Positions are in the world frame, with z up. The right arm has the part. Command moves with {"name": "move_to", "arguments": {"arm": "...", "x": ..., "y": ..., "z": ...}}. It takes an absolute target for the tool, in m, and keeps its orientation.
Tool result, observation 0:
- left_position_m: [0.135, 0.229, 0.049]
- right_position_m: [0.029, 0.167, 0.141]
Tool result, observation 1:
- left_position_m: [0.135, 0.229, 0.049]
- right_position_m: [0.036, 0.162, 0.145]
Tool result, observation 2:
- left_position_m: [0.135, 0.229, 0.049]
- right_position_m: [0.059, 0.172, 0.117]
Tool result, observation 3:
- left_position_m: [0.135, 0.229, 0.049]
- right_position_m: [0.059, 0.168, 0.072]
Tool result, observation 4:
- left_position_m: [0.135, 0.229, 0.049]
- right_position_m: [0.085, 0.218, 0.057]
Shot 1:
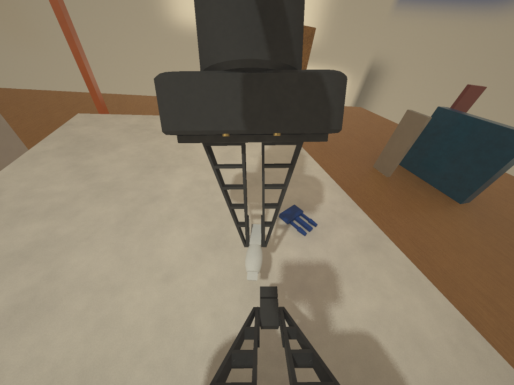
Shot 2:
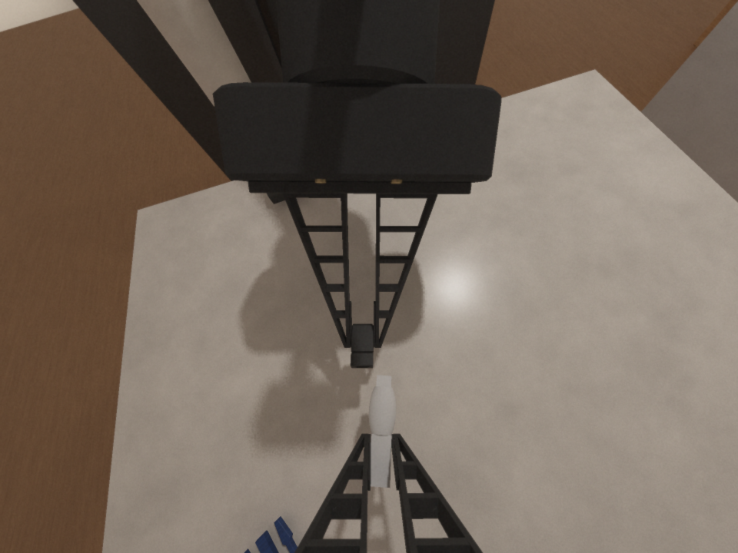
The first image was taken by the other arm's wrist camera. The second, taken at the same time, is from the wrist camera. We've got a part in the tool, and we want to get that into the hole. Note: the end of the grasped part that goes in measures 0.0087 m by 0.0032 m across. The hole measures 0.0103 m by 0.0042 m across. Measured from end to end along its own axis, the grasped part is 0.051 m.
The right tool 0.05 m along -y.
{"name": "move_to", "arguments": {"arm": "right", "x": 0.085, "y": 0.168, "z": 0.057}}
